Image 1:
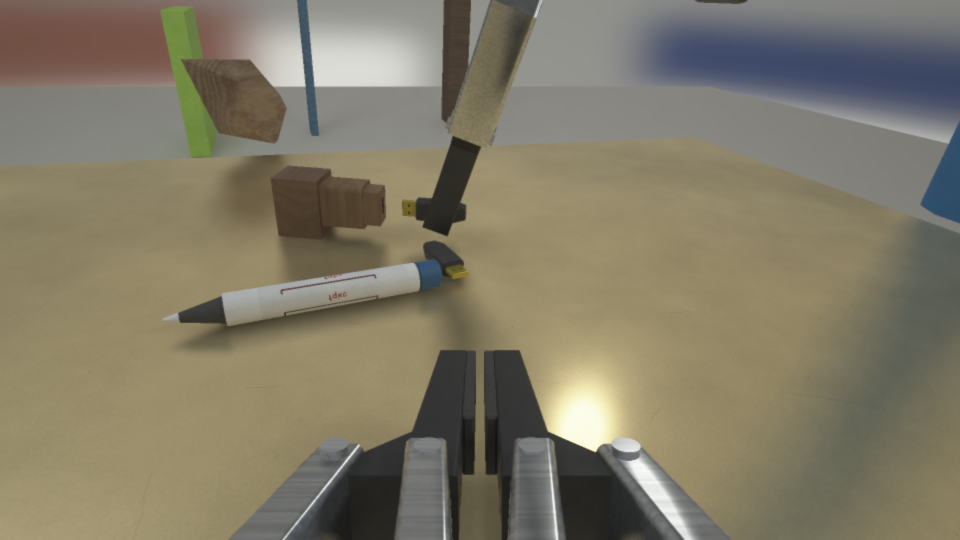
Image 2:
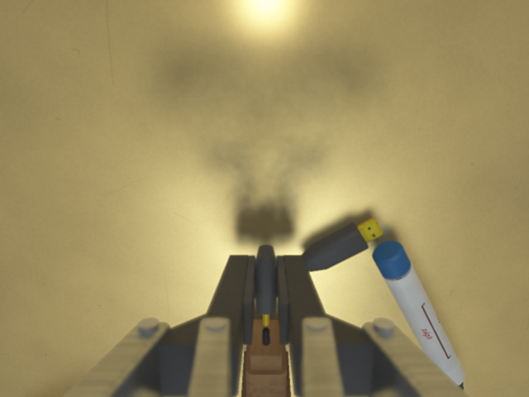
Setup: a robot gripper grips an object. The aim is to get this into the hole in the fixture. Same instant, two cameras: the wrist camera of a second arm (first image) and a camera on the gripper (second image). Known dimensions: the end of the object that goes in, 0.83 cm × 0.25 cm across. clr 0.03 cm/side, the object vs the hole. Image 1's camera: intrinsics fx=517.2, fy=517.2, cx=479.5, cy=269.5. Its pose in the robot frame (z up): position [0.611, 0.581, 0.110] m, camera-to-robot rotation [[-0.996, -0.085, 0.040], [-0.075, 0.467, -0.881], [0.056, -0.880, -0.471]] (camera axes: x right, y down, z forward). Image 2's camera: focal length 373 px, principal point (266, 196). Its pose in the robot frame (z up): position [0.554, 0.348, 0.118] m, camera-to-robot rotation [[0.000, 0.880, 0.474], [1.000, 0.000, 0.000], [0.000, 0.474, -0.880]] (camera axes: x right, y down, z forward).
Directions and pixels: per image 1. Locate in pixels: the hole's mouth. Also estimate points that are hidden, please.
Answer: (382, 205)
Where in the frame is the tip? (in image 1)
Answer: (402, 207)
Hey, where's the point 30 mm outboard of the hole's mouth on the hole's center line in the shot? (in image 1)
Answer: (444, 210)
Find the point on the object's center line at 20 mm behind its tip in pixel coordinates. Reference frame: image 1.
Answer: (443, 210)
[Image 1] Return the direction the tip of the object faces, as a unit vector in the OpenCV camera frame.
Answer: [-1.00, -0.08, 0.04]
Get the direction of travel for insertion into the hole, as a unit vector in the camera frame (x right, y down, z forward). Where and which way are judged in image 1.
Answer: [-1.00, -0.09, 0.04]
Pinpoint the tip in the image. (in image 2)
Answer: (266, 317)
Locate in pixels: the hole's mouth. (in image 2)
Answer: (266, 336)
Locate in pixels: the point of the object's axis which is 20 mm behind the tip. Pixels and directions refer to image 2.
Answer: (266, 276)
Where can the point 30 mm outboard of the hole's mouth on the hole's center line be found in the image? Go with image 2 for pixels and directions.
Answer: (266, 276)
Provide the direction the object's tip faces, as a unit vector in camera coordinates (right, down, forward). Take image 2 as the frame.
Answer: [0.00, 0.88, 0.47]
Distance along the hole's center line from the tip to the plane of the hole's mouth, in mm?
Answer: 10 mm
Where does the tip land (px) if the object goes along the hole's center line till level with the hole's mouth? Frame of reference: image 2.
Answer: (266, 336)
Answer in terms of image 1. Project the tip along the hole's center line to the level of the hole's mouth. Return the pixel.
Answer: (383, 206)
